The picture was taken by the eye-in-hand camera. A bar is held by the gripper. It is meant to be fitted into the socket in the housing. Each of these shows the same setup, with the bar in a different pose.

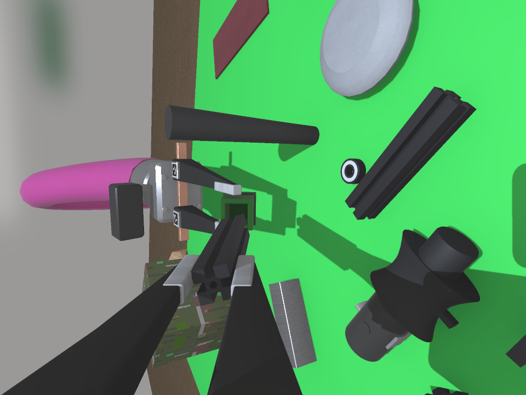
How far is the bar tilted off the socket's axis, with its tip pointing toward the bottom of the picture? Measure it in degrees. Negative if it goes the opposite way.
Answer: -2
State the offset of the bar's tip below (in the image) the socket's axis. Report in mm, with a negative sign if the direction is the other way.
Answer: 3.3
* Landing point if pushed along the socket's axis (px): (238, 219)
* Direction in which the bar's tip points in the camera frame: [0.02, -0.20, 0.98]

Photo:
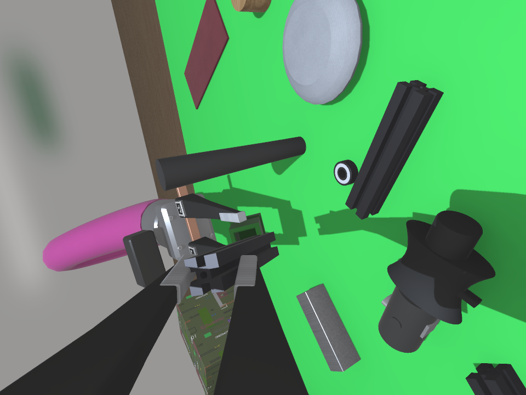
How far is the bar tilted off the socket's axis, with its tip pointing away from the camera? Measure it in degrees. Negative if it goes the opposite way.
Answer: 7
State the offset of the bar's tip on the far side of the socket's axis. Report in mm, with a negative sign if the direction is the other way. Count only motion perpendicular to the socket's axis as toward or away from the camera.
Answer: -6.9
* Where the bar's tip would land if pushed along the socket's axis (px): (265, 233)
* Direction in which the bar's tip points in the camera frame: [0.32, 0.00, 0.95]

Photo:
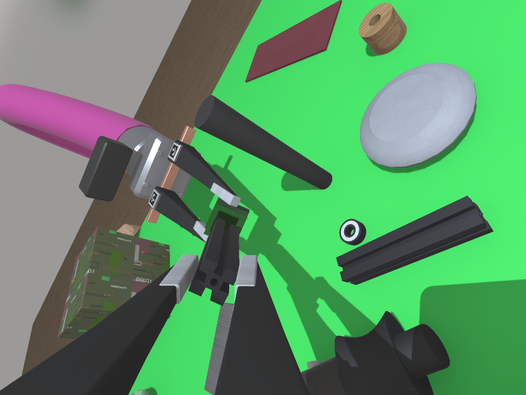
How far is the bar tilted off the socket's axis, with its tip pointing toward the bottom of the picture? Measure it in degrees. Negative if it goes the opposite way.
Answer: -1
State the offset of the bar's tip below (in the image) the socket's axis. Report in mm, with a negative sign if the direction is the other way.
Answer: 1.7
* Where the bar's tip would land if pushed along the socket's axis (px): (224, 228)
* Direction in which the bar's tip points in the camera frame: [-0.08, -0.14, 0.99]

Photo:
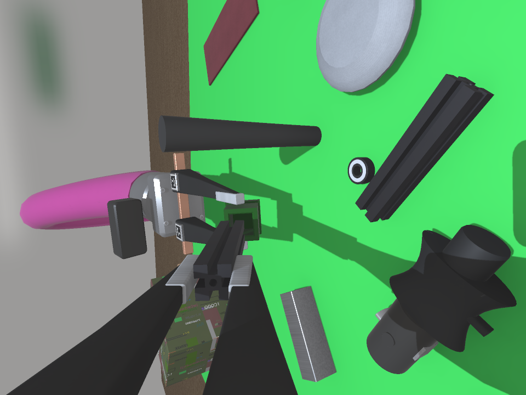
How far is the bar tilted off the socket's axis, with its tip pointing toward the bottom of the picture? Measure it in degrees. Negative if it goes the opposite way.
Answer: 0
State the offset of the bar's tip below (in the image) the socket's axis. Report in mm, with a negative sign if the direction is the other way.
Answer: 1.8
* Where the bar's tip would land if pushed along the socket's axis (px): (234, 227)
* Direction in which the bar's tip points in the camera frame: [0.00, -0.15, 0.99]
